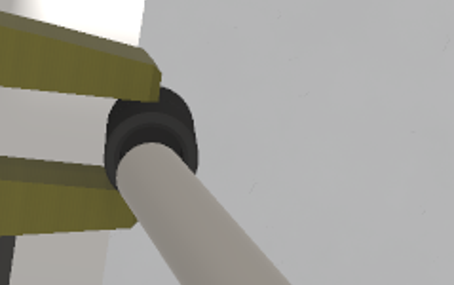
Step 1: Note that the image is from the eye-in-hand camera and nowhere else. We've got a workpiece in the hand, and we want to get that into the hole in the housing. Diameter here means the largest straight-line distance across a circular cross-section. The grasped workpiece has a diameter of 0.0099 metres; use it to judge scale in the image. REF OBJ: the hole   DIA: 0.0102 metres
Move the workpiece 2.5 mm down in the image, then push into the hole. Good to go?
Not yet. Tilt the workpiece's rear end 10° left, pivoting on its tip. Then make that move, and guide it straight in.
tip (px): (150, 176)
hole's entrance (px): (151, 159)
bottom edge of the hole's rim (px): (151, 190)
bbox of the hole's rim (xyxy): [119, 128, 183, 190]
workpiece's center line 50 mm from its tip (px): (232, 283)
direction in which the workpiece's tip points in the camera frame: [-0.28, -0.15, 0.95]
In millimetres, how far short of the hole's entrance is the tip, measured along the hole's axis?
Can't tell exactly when looking along the axis: roughly 0 to 24 mm. A look from the side would help.
